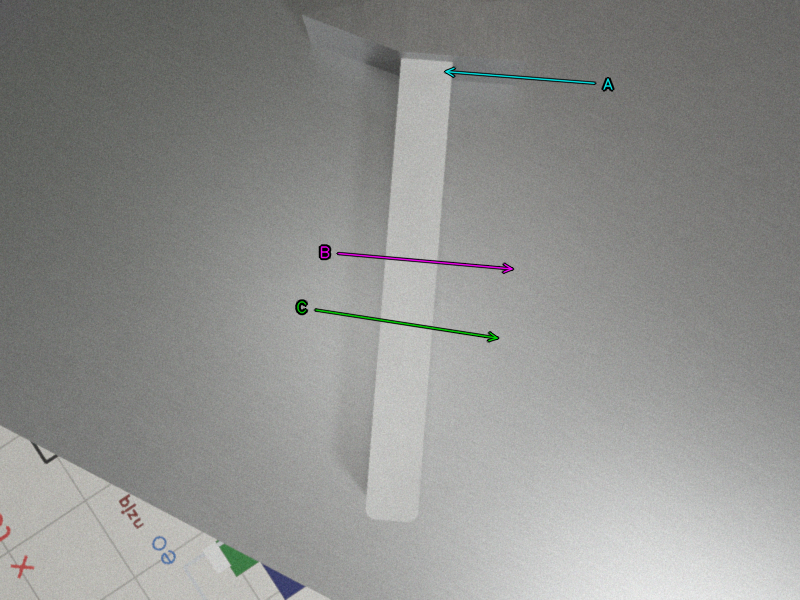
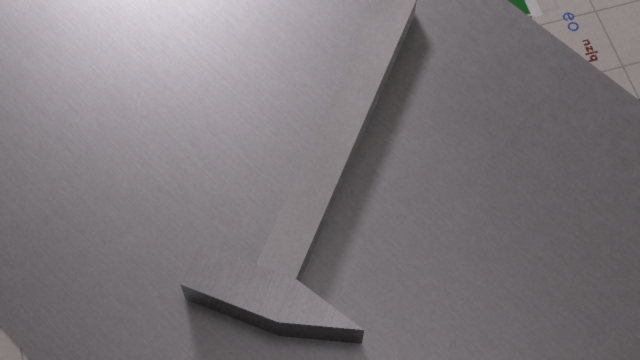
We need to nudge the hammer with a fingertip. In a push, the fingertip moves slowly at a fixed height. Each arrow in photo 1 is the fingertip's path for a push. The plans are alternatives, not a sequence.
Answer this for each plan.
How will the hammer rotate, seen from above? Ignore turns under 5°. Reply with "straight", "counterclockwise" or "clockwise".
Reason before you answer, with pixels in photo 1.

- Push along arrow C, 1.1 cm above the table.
Center of mass: [432, 69]
Path: [315, 310] to [497, 338]
Looking along the push, its line passes 9.3 cm right of the center of mass.
Pushing on the right turns it counterclockwise.
Answer: counterclockwise

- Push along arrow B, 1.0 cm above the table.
Center of mass: [432, 69]
Path: [338, 253] to [511, 268]
Looking along the push, its line passes 7.0 cm right of the center of mass.
Pushing on the right turns it counterclockwise.
Answer: counterclockwise
